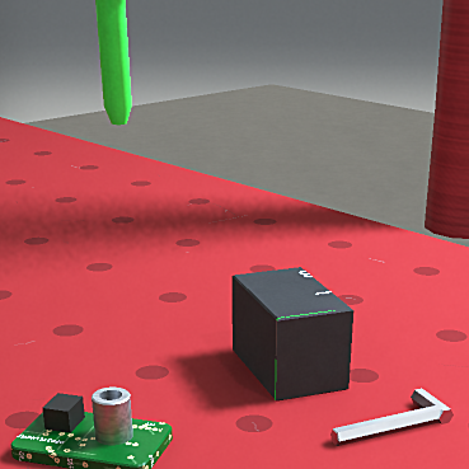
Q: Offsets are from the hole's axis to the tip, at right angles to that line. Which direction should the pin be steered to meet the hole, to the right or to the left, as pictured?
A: It should be steered to the left.

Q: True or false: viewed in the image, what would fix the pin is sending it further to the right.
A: False

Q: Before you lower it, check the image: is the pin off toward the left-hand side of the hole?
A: No

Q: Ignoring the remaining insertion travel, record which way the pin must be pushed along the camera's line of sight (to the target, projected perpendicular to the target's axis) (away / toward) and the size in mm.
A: Away, 16.7 mm
